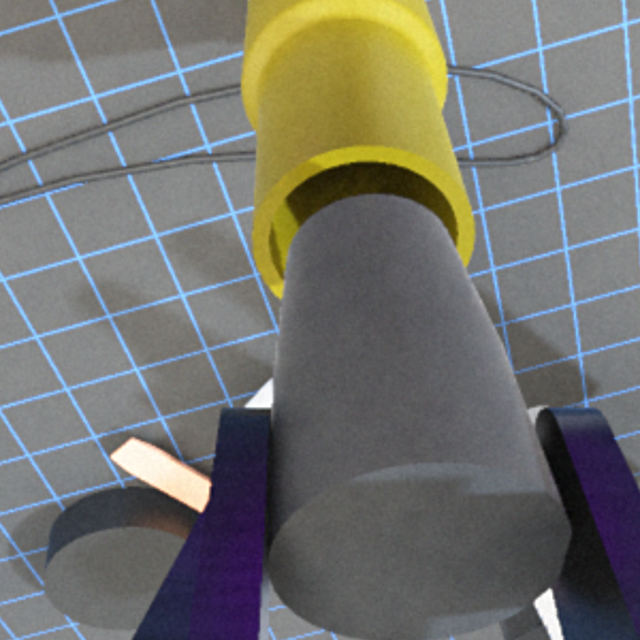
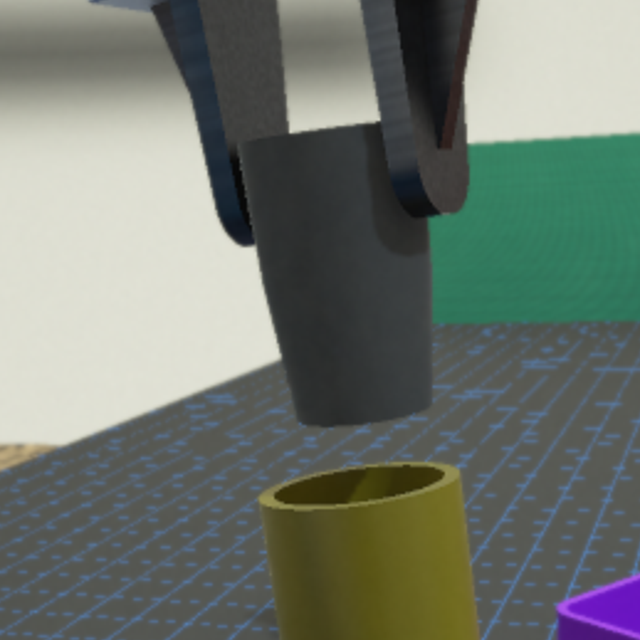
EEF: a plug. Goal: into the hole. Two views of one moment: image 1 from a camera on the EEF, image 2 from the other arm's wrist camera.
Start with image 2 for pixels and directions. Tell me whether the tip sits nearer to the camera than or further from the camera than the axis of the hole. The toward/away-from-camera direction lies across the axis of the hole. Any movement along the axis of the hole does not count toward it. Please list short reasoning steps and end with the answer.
Image 2: tip at x=364, y=411, hole at x=358, y=484
Image 1: tip at x=369, y=262, hole at x=363, y=242
Let g be the gap along the axis, d the offset away from image 2's camera, and s the offset to the right in image 2
s ≈ 2.2 mm
In image 2 it looks 10.0 mm out along the axis: 0.98 g + 0.19 d = 10.0
In image 1 it looks 2.4 mm out along the axis: 0.59 g - 0.72 d - 0.35 s = 2.4
Solving: g = 9.5 mm, d = 3.4 mm
=> Further

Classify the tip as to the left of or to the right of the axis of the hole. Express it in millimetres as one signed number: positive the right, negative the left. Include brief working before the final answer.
Tip at x=364, y=411, hole at x=358, y=484
Gap along the axis ≈ 9.5 mm
Pushed straight in, it lands at x=373, y=477
Its miss has a component of 15.4 px to the right
Scale that way ≈ 7.14 px/mm
Offset = 15.4 / 7.14 = 2.2 mm
=> 2.2

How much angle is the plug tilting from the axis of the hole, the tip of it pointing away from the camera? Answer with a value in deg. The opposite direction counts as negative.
3
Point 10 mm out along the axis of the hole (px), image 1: x=369, y=292
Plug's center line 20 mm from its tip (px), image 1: x=391, y=393
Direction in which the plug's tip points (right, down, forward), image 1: [-0.04, -0.57, 0.82]
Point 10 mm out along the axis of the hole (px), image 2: x=349, y=413
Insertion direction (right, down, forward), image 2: [0.14, 0.98, 0.17]
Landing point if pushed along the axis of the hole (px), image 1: x=363, y=215

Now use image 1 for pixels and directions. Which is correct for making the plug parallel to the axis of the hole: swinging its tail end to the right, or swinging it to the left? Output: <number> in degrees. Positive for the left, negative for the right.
1

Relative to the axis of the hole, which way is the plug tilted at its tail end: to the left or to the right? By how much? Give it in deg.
1° right
